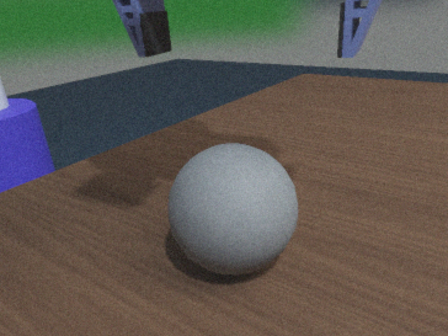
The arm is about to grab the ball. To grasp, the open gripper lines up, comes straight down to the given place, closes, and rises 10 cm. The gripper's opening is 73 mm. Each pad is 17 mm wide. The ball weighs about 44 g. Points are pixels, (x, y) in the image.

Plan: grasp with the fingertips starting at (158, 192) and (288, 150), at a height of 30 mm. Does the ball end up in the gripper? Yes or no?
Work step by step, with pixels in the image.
Way in: clear.
The fingers overlap it by 16 mm from their tips.
They only catch its edge, so the first finger pushes it aside.
Answer: No
